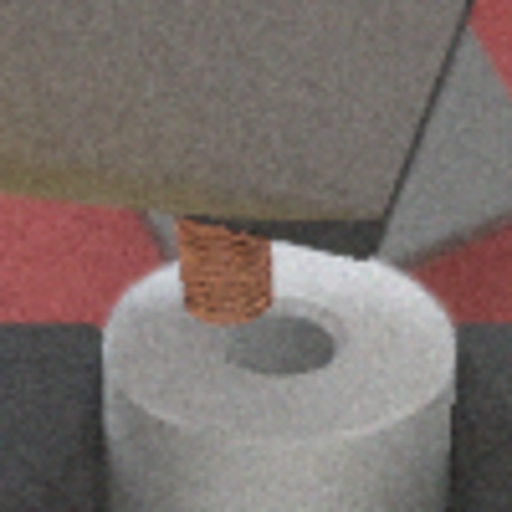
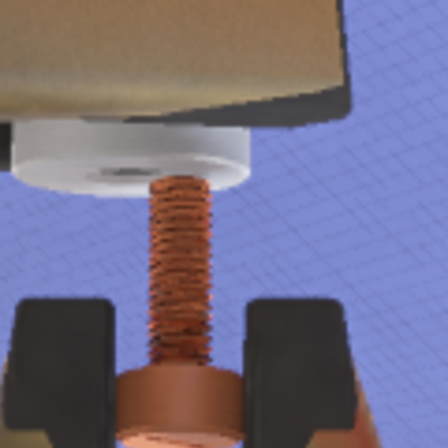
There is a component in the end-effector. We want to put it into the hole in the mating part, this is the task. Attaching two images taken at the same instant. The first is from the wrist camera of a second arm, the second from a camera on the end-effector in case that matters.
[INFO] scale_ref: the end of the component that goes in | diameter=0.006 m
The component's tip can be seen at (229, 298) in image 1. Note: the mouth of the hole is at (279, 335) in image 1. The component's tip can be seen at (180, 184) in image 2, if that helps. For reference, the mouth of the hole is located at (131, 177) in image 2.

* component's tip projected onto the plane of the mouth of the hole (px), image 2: (180, 178)
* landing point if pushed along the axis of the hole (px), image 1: (229, 305)

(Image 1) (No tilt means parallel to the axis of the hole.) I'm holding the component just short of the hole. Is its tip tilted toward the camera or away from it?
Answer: Away from the camera.

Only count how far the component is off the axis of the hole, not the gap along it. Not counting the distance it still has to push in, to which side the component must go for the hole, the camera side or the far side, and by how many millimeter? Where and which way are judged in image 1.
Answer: To the camera side, 3.3 mm.

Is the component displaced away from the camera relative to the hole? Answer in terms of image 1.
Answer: Yes

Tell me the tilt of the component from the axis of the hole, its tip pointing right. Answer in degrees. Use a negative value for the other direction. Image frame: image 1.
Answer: +5

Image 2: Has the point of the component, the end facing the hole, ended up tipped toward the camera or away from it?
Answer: Away from it

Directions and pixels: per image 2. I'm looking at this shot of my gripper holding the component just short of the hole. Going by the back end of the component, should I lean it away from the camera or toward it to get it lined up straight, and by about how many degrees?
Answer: Away from the camera, 8°
